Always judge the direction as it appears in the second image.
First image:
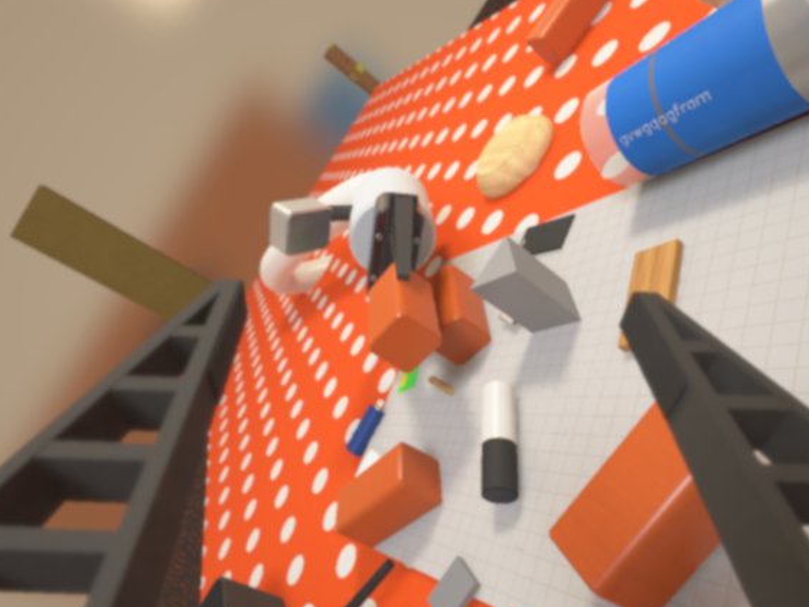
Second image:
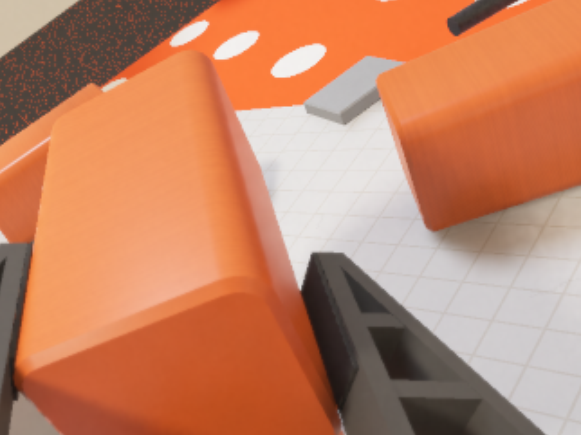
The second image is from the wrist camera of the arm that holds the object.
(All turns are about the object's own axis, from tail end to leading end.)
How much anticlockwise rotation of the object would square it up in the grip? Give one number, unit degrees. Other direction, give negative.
-30.9
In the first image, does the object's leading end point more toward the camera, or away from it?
toward
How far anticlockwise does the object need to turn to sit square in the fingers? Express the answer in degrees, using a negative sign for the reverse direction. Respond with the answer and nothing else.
-30.9
